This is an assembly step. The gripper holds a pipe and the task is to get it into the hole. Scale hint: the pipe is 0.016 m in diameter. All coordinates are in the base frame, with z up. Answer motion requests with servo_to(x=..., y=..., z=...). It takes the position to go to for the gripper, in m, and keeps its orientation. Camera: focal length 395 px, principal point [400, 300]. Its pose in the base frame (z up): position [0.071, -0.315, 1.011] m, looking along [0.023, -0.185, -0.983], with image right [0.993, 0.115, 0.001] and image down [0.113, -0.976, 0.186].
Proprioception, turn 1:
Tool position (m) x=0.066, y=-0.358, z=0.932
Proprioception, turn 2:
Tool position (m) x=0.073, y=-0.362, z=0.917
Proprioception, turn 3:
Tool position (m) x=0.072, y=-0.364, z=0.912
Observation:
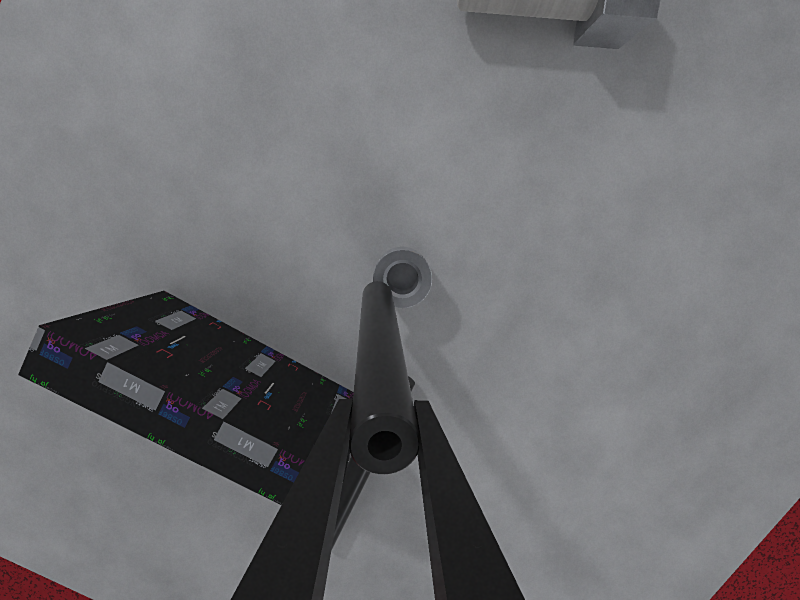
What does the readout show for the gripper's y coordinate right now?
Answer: -0.364 m
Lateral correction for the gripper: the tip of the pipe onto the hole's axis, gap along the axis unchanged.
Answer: servo_to(x=0.084, y=-0.354, z=0.912)
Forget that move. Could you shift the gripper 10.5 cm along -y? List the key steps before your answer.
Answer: Now at x=0.072, y=-0.364, z=0.912
Move by x=0.000, y=-0.105, z=0.000
x: 0.072 + 0.000 = 0.072
y: -0.364 - 0.105 = -0.469
z: 0.912 + 0.000 = 0.912
Answer: servo_to(x=0.072, y=-0.469, z=0.912)
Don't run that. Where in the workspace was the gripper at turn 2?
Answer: x=0.073, y=-0.362, z=0.917
